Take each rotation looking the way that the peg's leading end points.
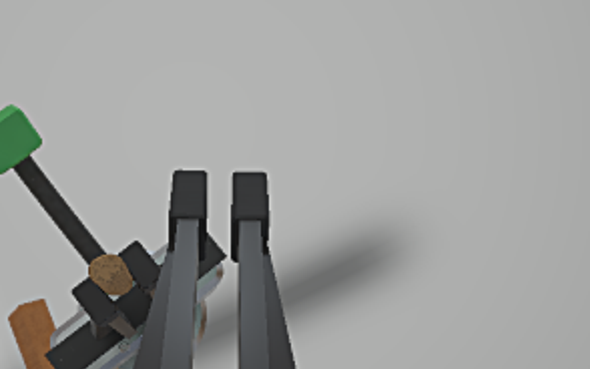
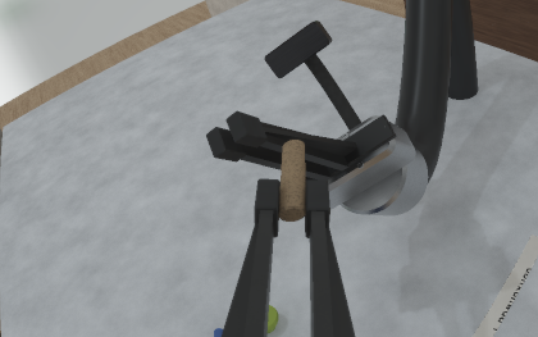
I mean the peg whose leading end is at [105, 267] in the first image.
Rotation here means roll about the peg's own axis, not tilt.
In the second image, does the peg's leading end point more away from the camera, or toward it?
Away

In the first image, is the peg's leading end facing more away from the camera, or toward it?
Toward

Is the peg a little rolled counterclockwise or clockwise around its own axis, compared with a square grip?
Counterclockwise
